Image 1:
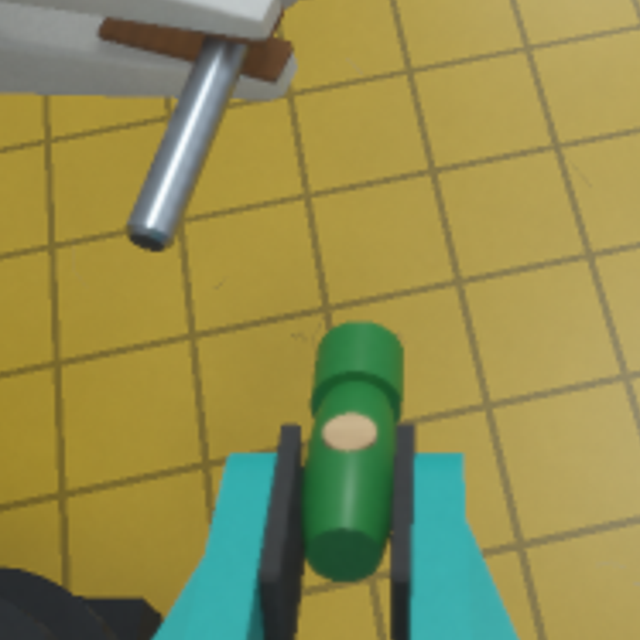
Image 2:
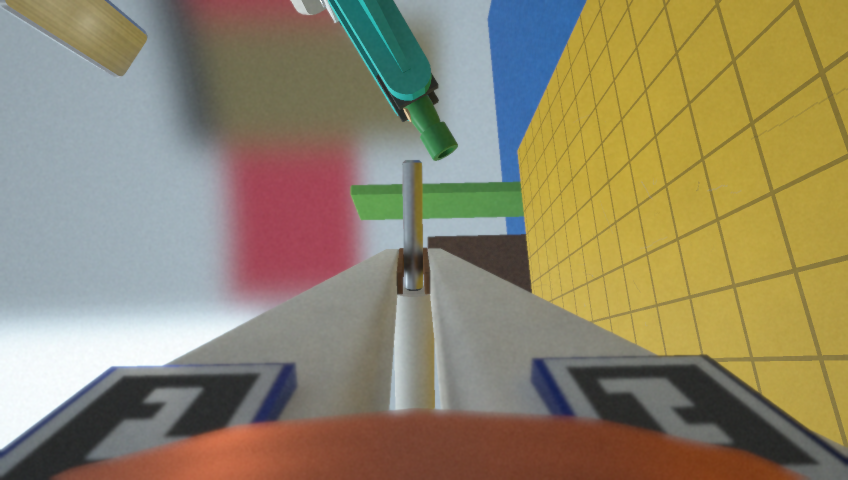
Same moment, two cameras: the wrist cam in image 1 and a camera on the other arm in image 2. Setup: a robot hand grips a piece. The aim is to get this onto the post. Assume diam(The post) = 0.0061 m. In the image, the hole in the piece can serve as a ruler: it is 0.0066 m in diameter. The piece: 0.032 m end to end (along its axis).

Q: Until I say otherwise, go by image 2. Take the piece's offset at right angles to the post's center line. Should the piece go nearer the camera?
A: Yes
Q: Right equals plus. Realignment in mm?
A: -11.2 mm
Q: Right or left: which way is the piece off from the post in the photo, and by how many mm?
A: Right, 11.2 mm
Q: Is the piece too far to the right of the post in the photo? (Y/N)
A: Y
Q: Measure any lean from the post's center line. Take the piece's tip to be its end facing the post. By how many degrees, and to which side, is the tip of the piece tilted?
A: 29.4° to the right
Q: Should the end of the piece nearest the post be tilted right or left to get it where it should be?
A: left
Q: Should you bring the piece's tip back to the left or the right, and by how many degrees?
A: The left, 29.4°
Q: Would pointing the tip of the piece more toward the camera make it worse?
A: Yes
